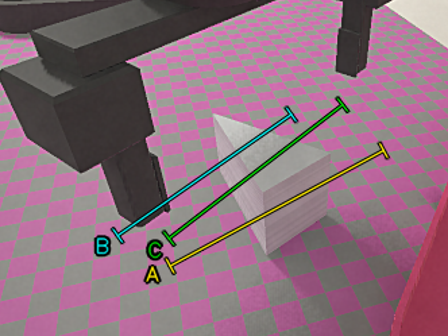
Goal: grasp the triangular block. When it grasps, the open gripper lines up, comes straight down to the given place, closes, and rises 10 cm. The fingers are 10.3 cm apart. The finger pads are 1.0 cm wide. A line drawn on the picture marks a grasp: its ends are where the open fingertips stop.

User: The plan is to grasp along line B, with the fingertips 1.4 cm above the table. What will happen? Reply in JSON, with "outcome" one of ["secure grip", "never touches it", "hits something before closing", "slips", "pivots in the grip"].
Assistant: {"outcome": "secure grip"}
